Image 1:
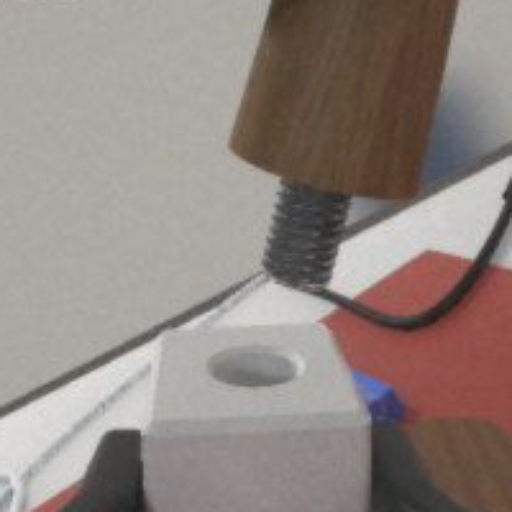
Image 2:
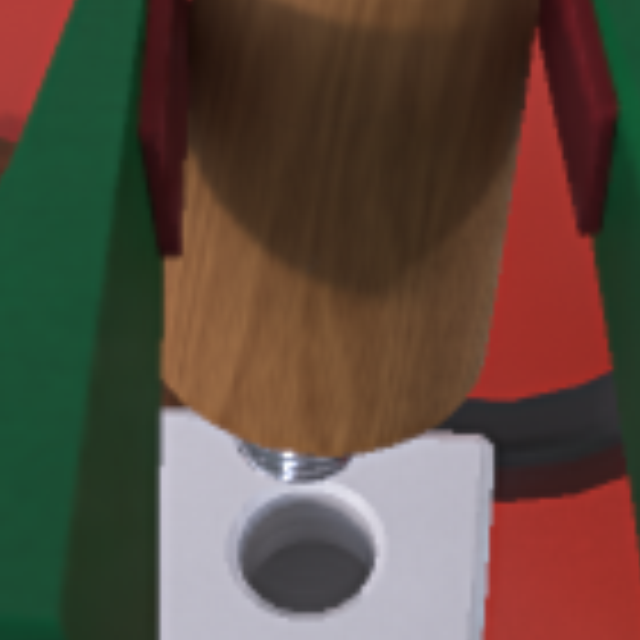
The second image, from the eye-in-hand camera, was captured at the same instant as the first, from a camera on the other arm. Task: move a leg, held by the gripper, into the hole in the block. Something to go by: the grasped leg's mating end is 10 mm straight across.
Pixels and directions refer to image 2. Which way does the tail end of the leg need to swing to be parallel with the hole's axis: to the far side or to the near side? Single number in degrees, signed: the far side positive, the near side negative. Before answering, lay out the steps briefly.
Tip at (296, 438)
30 mm back along its center line: (338, 182)
If it were straight, that would be at (278, 263)
The difference has a component of 82.8 px to the far side
At about 12.94 px/mm, that's 82.8 / 12.94 = 6.4 mm
Its tail end leans asin(6.4 / 30) = 12° that way, so its tip points to the near side
=> -12
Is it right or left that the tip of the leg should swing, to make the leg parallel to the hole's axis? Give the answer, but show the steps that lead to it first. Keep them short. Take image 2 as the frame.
Tip at (296, 438)
30 mm back along its center line: (338, 182)
If it were straight, that would be at (278, 263)
The difference has a component of 68.9 px right
At about 15.52 px/mm, that's 68.9 / 15.52 = 4.4 mm
Its tail end leans asin(4.4 / 30) = 8° that way, so its tip points left
=> right
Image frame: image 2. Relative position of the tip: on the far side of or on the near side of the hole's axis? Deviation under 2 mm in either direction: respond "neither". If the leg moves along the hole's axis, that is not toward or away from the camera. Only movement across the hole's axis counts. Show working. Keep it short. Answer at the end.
Image 2: tip at (296, 438), hole at (306, 548)
Image 1: tip at (294, 274), hole at (255, 364)
Let g be the gap along the axis, d the offset away from image 2's camera, and s the offset to the right in image 2
s ≈ 0.2 mm
In image 2 it looks 9.1 mm out along the axis: 0.31 g + 0.95 d = 9.1
In image 1 it looks 11.4 mm out along the axis: 0.91 g + 0.11 d - 0.39 s = 11.4
Solving: g = 11.9 mm, d = 5.7 mm
=> far side
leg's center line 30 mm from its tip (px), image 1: (350, 54)
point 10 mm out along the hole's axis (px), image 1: (253, 292)
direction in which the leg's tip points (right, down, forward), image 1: [-0.22, 0.95, 0.22]
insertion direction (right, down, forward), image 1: [0.03, 0.99, 0.13]
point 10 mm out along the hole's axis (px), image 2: (302, 510)
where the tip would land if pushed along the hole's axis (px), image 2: (302, 488)
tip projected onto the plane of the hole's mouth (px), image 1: (296, 359)
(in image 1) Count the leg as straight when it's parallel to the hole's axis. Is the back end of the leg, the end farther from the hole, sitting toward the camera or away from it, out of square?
Toward the camera
